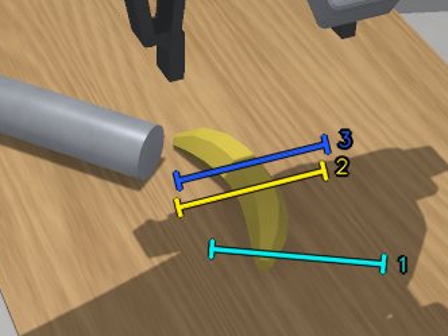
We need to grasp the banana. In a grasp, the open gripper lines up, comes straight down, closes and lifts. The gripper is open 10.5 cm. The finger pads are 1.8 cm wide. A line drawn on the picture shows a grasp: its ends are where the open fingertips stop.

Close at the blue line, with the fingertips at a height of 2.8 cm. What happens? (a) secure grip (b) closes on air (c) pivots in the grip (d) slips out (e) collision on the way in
b
